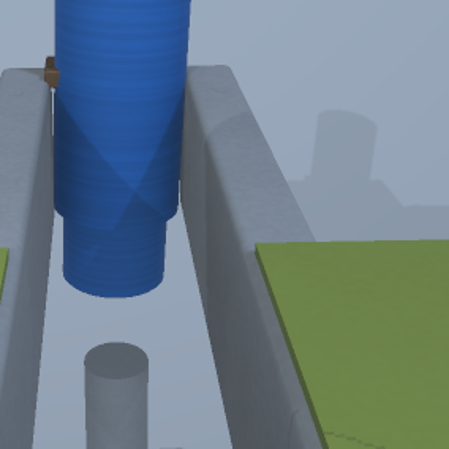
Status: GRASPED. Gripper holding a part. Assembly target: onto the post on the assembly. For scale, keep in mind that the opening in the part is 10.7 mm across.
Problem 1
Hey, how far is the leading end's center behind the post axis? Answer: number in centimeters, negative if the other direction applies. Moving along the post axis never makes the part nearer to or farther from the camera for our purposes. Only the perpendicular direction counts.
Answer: 0.51
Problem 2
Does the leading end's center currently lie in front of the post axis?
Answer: no
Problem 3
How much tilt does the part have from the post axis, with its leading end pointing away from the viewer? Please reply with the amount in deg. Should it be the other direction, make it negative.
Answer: -1
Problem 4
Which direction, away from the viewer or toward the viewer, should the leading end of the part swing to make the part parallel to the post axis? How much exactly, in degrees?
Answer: away, 1°
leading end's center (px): (113, 274)
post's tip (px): (116, 360)
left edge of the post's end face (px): (84, 360)
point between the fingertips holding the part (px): (117, 138)
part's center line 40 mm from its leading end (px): (122, 16)
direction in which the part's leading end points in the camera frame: [-0.03, 0.93, 0.38]
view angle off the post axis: 55°
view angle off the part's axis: 62°
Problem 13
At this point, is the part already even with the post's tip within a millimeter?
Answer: no
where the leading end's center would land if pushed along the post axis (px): (113, 341)
